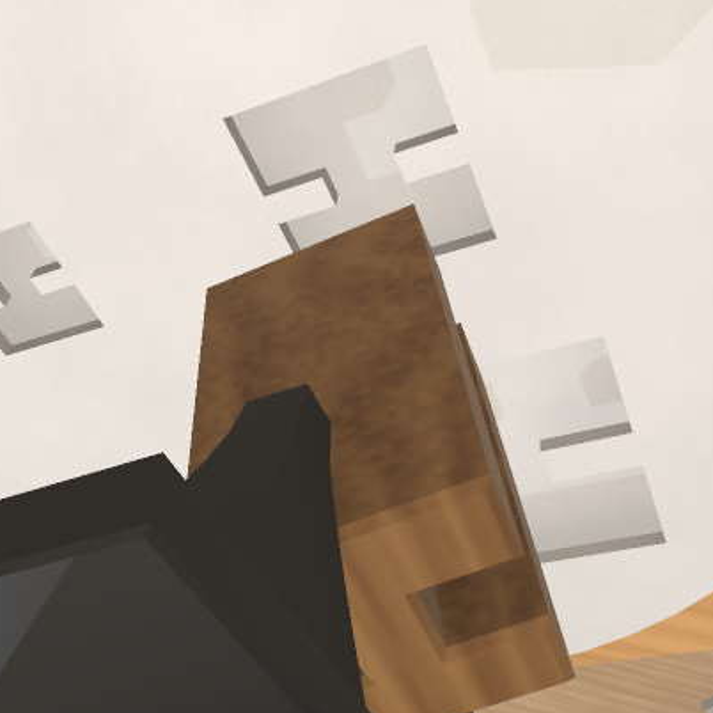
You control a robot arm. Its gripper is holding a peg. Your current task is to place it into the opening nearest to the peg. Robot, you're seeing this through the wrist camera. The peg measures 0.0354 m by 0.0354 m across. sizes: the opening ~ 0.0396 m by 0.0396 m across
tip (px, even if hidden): (350, 332)
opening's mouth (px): (363, 180)
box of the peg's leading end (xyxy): [218, 218, 472, 430]
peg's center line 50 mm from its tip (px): (376, 531)
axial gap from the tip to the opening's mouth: 35 mm
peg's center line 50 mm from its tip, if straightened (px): (301, 561)
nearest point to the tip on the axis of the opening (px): (337, 287)
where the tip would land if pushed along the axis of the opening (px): (374, 222)

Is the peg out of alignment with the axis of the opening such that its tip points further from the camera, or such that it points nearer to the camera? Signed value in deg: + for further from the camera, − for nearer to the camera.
8.9

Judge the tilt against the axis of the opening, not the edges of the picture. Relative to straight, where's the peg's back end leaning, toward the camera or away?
It's leaning toward the camera.

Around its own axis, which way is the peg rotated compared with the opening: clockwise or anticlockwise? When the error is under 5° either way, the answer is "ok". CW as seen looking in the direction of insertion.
ok

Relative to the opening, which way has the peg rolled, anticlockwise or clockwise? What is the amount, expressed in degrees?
clockwise, 0.7°

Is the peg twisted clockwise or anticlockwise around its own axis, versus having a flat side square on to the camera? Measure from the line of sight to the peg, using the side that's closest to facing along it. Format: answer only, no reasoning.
anticlockwise

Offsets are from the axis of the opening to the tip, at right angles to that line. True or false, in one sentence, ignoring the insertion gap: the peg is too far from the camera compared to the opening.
True, it is too far from the camera.

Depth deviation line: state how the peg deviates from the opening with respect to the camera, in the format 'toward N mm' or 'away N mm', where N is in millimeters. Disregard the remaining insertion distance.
away 8 mm

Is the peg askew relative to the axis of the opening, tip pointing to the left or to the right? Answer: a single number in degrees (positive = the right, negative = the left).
-9.8
